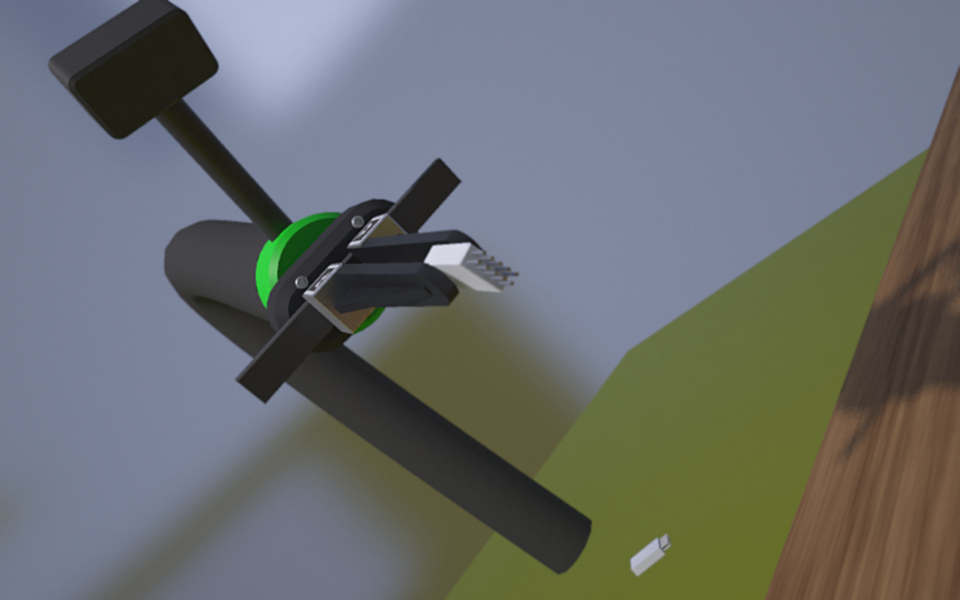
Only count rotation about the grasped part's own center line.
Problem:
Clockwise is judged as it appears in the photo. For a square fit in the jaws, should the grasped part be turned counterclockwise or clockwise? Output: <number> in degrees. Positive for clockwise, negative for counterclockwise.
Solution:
12.6
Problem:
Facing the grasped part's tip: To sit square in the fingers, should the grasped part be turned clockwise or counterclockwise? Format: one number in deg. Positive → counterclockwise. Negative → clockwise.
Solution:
-12.6
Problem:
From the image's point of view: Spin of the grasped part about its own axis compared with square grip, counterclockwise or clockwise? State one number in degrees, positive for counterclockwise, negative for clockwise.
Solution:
12.6
